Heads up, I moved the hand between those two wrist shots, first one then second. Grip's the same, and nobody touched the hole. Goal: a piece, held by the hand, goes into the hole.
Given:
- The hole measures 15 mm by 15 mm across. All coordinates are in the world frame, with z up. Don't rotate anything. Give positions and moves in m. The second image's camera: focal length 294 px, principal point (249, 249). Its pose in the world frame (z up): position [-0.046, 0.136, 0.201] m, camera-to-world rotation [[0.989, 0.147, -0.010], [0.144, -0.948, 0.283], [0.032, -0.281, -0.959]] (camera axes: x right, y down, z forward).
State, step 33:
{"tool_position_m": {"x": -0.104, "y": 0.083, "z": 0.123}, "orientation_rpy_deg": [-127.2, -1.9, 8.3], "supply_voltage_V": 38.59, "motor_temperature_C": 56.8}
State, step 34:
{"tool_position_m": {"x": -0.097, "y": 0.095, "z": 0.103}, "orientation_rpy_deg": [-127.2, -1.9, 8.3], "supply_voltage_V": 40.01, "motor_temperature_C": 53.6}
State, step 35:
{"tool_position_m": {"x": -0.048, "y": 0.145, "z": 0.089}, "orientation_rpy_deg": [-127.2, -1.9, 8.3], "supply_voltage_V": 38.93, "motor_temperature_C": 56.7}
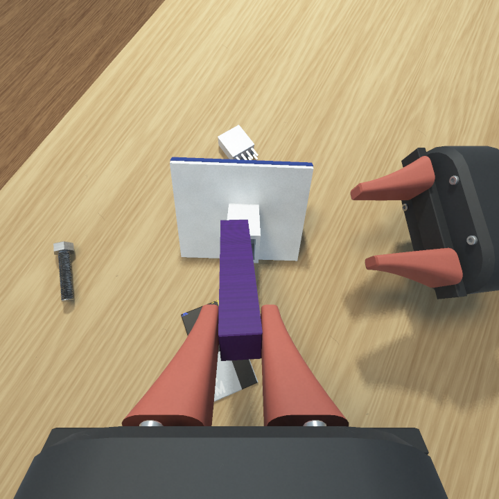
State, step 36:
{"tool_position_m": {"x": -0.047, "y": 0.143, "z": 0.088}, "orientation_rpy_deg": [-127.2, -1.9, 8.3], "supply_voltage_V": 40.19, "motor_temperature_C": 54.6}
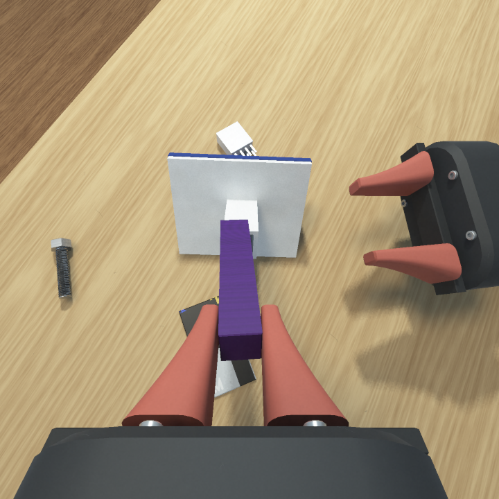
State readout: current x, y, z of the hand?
{"x": -0.047, "y": 0.143, "z": 0.088}

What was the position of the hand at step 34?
{"x": -0.097, "y": 0.095, "z": 0.103}
